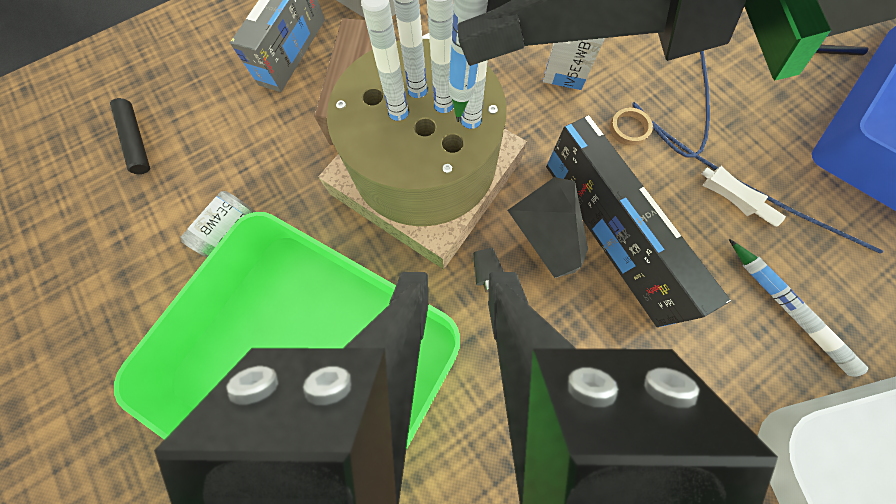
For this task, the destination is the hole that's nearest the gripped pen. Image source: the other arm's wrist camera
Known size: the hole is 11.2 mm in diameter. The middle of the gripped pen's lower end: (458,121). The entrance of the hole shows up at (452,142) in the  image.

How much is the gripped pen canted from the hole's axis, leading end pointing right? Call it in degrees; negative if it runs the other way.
-3
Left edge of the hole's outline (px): (441,142)
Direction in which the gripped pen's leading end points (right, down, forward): [-0.04, 0.32, 0.95]
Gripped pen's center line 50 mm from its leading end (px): (468,24)
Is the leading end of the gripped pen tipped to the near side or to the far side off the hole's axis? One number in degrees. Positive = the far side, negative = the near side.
-1
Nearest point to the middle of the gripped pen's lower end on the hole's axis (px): (452,113)
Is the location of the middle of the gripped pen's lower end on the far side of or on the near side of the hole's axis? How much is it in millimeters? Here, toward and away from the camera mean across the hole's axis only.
Near side, 4 mm
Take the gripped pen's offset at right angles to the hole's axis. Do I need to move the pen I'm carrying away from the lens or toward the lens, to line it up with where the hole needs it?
I need to move it away from the lens.
